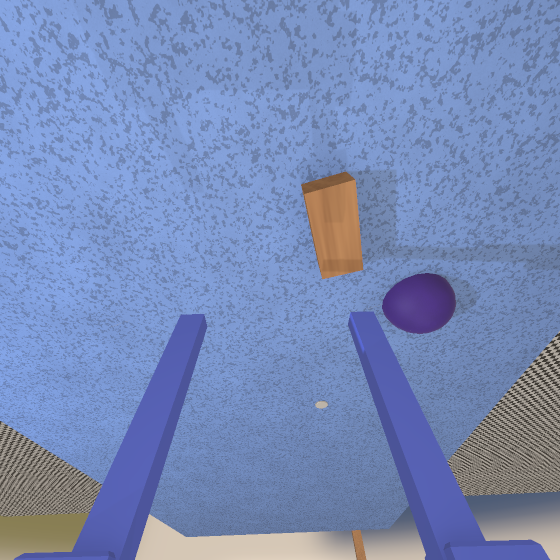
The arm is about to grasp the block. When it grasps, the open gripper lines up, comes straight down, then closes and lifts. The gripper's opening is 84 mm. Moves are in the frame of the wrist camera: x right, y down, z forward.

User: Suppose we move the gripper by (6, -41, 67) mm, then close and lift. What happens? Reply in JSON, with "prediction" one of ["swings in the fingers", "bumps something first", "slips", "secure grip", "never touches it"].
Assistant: {"prediction": "bumps something first"}

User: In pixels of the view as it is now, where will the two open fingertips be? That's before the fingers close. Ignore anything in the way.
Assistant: (236, 258) and (333, 257)

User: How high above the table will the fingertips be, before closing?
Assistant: 13 mm
